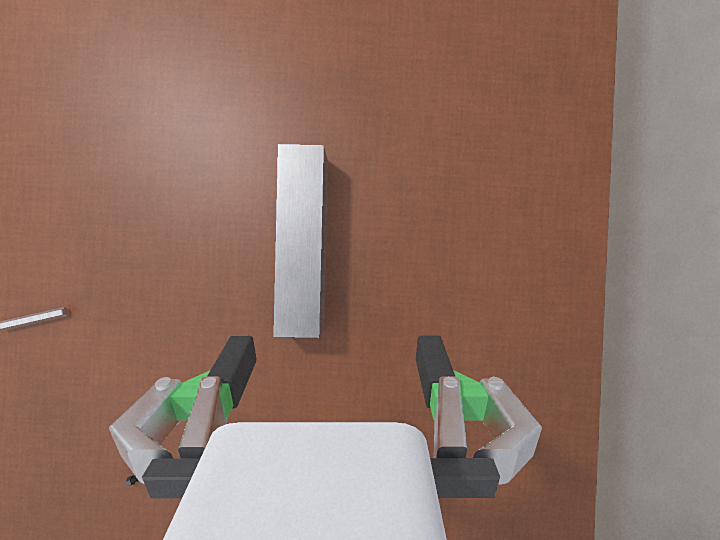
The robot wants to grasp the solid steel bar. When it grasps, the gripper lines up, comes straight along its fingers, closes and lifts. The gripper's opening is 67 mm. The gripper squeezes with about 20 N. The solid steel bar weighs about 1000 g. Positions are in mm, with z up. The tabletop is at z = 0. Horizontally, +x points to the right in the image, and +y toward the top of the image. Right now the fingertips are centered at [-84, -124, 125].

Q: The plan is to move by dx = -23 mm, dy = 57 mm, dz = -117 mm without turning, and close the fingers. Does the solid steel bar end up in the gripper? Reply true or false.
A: true

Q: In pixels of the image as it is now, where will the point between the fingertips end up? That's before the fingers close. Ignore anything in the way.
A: [316, 238]

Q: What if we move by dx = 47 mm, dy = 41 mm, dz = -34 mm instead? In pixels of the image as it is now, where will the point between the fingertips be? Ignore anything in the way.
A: [430, 253]

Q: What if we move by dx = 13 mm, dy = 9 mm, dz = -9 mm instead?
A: [367, 323]

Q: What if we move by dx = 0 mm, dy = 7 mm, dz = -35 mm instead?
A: [340, 320]

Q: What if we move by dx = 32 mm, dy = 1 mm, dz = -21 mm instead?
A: [406, 336]
